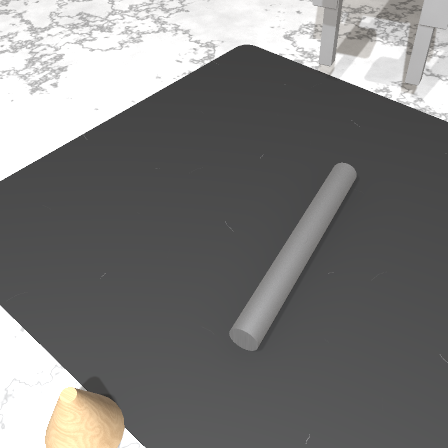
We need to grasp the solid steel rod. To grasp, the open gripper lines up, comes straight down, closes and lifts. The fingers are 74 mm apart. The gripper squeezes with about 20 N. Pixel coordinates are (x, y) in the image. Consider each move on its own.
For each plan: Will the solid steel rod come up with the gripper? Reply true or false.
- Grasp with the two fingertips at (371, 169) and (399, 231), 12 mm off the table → false
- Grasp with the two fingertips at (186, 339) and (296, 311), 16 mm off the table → false
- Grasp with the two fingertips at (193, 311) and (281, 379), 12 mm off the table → false
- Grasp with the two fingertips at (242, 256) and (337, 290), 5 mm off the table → true
